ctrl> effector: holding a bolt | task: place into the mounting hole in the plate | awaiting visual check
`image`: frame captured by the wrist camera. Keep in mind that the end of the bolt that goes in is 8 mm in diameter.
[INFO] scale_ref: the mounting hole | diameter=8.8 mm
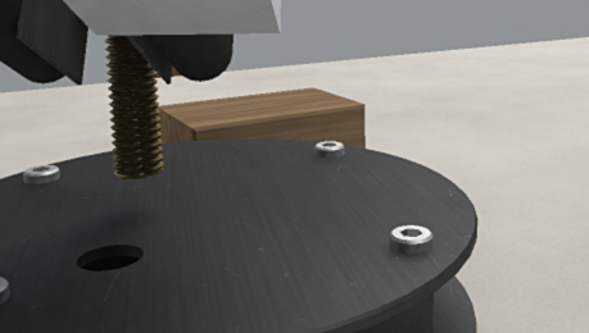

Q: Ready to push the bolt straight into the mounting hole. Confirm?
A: No. Move the bolt 4.7 mm left and 19.7 mm to the near side. Then push it straight in.
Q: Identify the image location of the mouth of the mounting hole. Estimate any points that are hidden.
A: (110, 257)
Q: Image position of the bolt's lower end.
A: (139, 172)
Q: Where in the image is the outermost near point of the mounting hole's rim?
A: (110, 270)
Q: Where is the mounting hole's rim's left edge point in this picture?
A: (76, 262)
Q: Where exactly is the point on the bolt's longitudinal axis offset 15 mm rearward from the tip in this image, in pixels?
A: (132, 83)
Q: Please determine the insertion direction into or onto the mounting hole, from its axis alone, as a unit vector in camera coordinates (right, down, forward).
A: [0.01, 0.99, 0.13]
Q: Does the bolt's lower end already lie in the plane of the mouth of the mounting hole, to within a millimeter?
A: No
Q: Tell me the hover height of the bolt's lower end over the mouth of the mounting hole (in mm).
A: 5.8
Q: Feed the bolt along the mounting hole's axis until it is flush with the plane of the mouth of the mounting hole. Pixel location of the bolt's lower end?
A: (140, 206)
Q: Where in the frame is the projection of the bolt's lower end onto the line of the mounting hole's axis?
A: (108, 216)
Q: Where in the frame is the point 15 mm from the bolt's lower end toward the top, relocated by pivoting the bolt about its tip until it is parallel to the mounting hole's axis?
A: (134, 83)
